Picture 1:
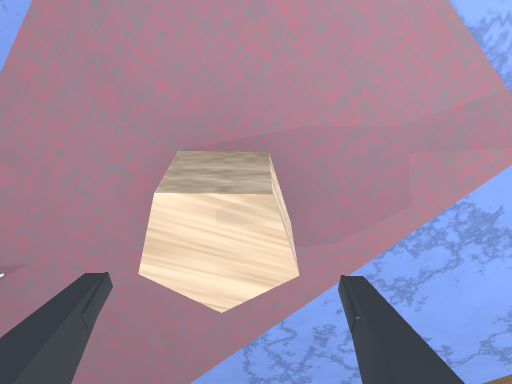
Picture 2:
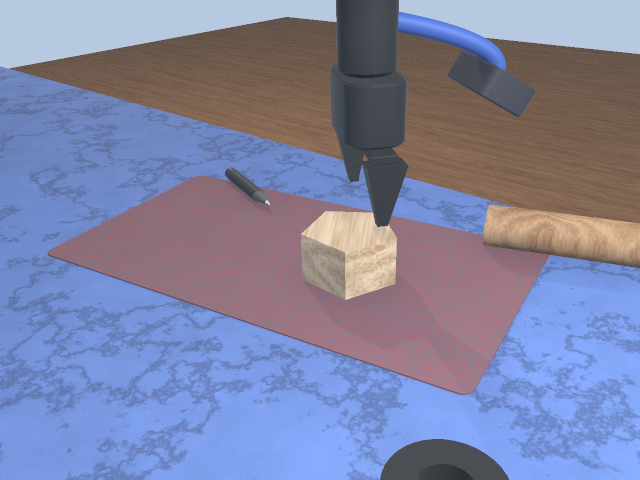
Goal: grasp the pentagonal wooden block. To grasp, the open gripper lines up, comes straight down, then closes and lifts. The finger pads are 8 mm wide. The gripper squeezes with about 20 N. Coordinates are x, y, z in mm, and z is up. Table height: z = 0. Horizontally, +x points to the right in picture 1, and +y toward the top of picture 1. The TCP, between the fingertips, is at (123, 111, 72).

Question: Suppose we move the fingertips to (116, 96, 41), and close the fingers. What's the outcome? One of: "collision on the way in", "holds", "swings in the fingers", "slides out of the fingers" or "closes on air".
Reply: holds

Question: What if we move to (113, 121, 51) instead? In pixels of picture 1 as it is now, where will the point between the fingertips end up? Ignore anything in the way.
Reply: (205, 225)

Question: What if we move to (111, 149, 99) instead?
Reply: (154, 252)
